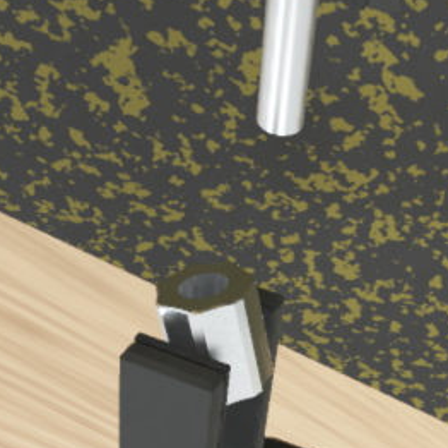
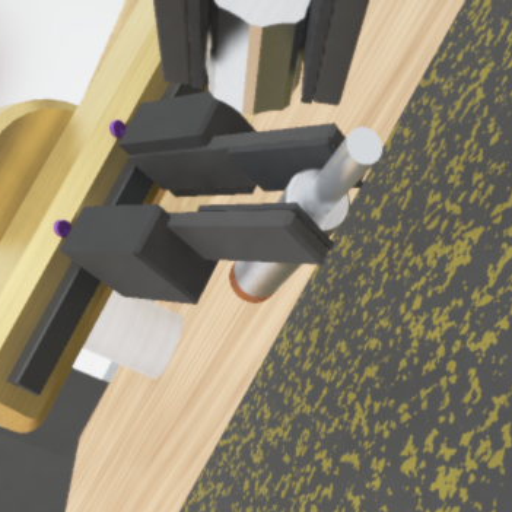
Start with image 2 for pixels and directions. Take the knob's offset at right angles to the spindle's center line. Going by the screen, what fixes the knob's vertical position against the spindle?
Bring it lower

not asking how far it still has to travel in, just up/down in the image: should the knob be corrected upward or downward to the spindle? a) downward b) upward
a

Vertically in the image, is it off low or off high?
High

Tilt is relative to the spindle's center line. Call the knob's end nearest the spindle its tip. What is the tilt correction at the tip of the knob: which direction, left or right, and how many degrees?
Left, 6°

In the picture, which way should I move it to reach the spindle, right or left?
right

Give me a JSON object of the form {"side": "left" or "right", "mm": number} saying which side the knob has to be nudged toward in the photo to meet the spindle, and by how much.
{"side": "right", "mm": 24.7}

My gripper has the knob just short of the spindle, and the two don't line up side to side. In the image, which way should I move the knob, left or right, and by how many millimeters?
Right, 24.7 mm

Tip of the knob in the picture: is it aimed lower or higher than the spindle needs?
lower

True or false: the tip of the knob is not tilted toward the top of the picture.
True
